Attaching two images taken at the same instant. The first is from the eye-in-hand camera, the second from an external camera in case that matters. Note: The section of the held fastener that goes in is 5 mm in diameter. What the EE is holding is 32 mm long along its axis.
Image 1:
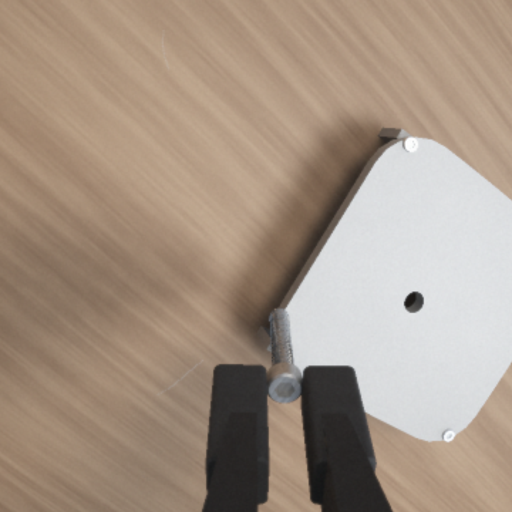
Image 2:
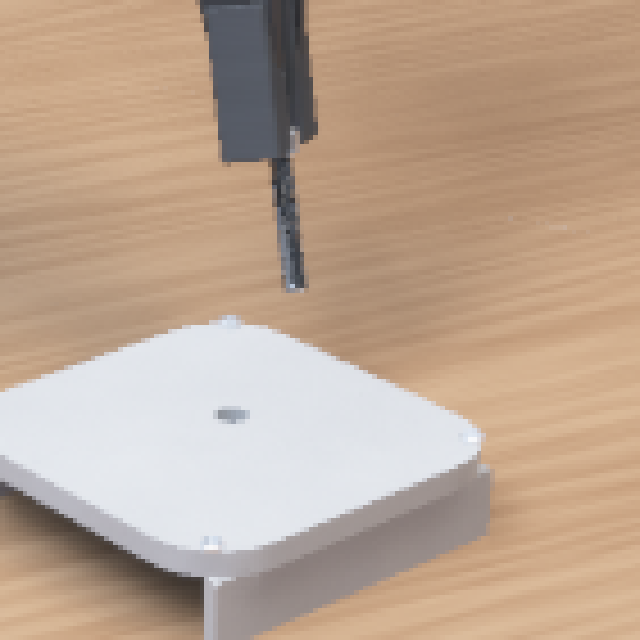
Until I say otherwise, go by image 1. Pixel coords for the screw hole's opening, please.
(414,302)

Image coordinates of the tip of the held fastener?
(279,316)

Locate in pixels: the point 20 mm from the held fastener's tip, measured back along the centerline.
(282,359)

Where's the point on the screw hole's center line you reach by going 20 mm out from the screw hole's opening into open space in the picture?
(447,324)

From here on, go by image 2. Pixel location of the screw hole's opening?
(232,415)

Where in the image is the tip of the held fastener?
(295,290)

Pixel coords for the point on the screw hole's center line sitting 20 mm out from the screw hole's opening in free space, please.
(234,316)

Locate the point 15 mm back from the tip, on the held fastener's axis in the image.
(287,214)

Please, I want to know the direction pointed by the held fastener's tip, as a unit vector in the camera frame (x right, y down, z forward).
[0.12, 0.98, 0.18]

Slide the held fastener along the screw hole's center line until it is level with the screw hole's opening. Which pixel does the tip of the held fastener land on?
(294,327)

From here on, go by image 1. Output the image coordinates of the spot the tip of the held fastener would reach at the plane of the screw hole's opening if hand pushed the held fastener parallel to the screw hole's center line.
(272,306)

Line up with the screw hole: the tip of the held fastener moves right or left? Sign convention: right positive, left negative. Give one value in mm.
41

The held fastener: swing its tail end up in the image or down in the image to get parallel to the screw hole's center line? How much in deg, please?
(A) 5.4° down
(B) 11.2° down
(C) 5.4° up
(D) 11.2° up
D

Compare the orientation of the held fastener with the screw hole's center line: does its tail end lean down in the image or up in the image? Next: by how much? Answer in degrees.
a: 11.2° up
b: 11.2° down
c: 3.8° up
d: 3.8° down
b

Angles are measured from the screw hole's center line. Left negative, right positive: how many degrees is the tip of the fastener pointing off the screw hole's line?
11.2°
